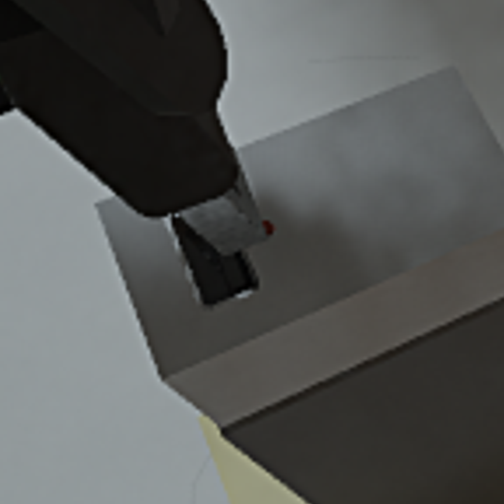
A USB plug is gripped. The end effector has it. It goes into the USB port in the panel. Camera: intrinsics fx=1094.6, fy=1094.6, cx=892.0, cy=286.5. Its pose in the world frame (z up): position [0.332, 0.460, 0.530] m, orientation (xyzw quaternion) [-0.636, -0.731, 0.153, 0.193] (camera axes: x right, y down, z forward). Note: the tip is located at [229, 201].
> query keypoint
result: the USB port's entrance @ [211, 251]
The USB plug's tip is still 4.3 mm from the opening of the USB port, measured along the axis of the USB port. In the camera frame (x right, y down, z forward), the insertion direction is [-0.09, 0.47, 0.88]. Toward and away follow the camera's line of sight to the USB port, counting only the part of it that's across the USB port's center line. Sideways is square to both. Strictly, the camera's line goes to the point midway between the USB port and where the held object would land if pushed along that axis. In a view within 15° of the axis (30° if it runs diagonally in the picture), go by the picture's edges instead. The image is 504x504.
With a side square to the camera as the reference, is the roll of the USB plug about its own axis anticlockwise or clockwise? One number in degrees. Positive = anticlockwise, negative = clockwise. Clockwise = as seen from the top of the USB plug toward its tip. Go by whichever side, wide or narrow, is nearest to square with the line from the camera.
-19
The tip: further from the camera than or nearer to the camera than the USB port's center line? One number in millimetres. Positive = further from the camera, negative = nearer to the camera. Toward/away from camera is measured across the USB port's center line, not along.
+0.7
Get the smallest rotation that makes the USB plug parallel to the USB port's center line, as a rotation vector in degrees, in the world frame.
[2, -5, 0]
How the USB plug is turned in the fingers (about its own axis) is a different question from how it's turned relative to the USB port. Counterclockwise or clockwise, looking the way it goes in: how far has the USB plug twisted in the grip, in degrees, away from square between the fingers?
counterclockwise, 29 degrees
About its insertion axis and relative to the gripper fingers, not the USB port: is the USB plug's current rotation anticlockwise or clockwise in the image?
anticlockwise
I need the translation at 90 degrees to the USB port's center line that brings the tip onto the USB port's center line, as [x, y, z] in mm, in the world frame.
[3.9, -2.1, 0.0]
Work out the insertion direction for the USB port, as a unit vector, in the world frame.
[0.00, 0.00, -1.00]
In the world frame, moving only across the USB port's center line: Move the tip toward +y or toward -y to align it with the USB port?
-y
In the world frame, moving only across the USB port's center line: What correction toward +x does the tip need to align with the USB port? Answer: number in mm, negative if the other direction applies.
+3.9
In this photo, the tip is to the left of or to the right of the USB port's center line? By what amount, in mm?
4.4 mm right
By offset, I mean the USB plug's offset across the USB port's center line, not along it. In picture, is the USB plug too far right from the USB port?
Yes
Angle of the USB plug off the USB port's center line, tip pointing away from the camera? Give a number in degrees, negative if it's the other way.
+5
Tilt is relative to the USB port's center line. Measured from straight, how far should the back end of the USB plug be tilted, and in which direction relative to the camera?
5°, away from the camera
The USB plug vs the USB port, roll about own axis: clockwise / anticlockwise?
Clockwise
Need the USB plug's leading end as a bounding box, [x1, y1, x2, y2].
[189, 146, 269, 258]
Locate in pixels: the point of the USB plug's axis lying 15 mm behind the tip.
[154, 123]
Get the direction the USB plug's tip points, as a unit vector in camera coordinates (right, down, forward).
[-0.11, 0.39, 0.91]
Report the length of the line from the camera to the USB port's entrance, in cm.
13.4 cm
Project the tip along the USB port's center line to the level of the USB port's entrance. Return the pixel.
[247, 223]
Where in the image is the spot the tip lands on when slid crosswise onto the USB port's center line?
[192, 230]
